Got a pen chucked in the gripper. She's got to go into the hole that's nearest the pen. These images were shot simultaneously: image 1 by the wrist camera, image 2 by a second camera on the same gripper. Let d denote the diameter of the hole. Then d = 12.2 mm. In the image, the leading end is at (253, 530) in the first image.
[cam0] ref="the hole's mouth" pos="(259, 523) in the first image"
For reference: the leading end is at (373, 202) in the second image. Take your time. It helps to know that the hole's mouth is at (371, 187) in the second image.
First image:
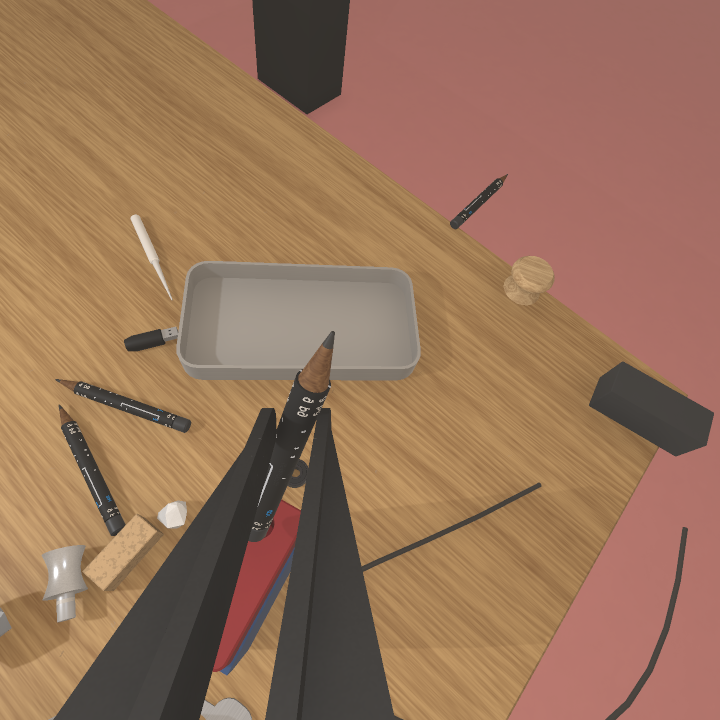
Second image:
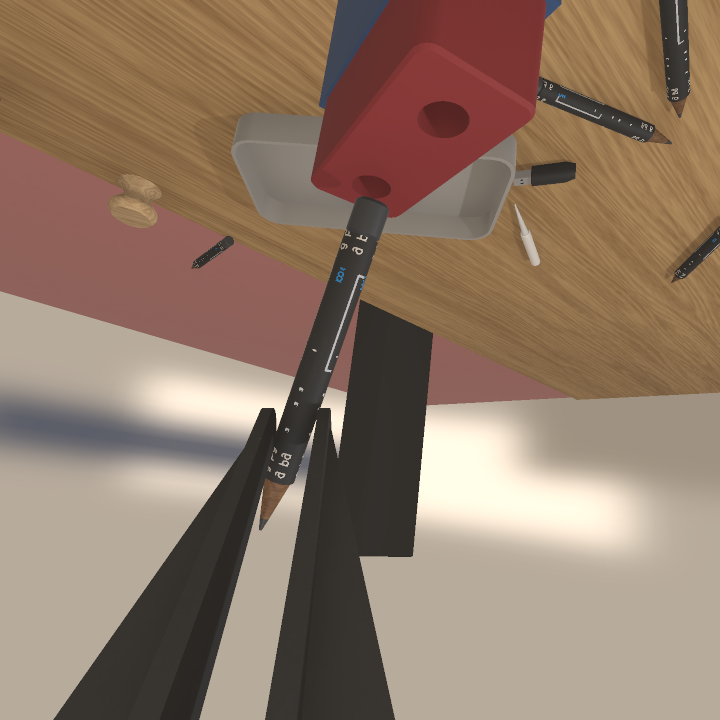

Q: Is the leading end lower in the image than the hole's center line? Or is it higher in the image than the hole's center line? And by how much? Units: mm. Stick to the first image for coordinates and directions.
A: 4.2 mm lower

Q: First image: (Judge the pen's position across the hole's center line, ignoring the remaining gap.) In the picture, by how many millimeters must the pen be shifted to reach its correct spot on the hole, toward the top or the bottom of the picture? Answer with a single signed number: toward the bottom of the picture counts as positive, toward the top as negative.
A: -4.2 mm

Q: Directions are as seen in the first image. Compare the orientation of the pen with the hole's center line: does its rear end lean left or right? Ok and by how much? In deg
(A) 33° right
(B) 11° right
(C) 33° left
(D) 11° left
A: B

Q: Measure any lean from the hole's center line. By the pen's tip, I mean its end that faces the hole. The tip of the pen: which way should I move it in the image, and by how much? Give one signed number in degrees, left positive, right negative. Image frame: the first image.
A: -11°

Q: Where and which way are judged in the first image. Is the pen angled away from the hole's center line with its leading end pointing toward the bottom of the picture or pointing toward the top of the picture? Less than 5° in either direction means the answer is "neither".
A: Down

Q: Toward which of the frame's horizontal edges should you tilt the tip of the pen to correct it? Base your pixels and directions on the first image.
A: Toward the top edge
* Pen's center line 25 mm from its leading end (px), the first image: (266, 498)
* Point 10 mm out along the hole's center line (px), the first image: (259, 518)
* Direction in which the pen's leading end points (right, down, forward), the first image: [-0.33, 0.71, 0.62]
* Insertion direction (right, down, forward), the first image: [-0.16, 0.50, 0.85]
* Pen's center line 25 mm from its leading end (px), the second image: (345, 283)
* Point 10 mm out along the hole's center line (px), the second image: (365, 217)
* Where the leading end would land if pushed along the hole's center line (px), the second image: (377, 180)
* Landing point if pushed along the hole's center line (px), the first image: (254, 534)
